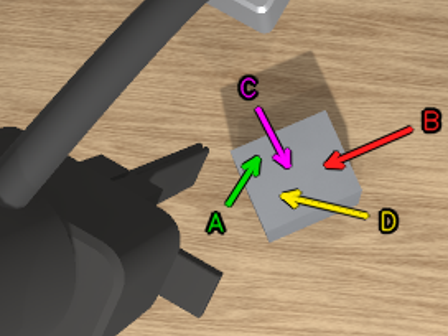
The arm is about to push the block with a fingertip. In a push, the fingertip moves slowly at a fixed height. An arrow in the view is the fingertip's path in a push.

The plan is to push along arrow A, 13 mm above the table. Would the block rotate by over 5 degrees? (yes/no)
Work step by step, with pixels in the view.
The push goes from (228, 204) to (257, 159).
In the view, it goes mostly up.
The center of mass is at (296, 178).
The push's line passes left of the center of mass.
Pushing up, left of the center of mass, turns it clockwise.
Answer: yes
